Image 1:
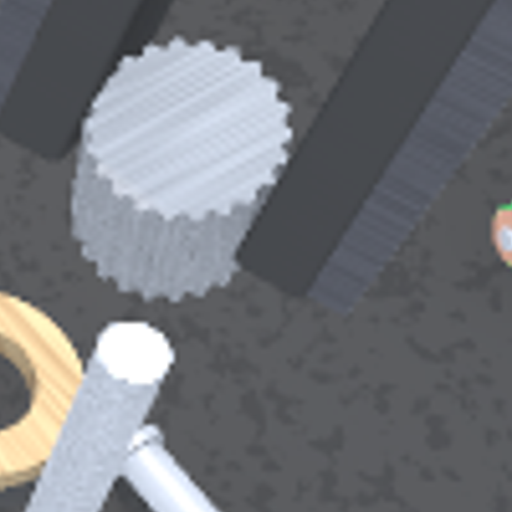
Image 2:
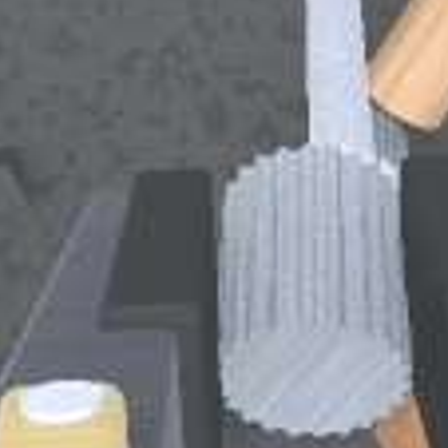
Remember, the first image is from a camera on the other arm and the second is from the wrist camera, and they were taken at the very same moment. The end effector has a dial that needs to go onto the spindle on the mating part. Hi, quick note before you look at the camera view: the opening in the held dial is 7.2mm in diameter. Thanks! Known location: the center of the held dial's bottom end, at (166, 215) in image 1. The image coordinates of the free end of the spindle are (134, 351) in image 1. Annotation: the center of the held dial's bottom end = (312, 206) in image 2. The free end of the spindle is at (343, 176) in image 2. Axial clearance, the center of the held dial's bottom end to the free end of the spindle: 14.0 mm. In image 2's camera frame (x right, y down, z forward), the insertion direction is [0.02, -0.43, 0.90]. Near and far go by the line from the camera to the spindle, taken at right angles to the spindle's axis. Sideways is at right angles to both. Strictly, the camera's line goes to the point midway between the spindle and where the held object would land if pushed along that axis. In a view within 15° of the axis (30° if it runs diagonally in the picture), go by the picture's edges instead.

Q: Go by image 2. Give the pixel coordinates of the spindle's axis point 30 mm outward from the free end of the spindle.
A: (353, 352)

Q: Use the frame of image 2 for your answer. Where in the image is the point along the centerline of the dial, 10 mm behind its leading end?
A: (313, 290)

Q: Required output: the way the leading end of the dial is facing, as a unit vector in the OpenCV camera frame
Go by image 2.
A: [0.03, -0.68, 0.73]

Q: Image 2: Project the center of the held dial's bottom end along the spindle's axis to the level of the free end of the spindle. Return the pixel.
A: (311, 134)

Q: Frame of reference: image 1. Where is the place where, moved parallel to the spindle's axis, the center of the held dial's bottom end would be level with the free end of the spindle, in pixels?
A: (129, 300)

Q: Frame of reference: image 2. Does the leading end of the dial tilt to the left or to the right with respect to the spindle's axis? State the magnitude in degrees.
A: 1° right

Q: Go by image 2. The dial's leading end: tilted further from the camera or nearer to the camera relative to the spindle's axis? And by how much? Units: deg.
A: 17° nearer

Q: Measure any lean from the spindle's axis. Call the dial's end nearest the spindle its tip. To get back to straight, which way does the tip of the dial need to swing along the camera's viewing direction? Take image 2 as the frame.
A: Away from the camera

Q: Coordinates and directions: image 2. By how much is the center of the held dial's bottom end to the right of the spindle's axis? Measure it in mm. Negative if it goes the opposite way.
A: -3.1

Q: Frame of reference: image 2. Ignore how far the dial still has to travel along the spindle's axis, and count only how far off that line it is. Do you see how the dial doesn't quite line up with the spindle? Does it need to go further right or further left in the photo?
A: It needs to go further right.

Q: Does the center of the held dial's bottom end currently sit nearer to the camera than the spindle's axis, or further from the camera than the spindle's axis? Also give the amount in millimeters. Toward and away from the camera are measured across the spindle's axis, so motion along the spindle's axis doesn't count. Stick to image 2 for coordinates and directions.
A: 5.1 mm nearer

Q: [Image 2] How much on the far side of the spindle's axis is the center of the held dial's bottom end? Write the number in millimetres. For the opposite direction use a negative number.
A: -5.1
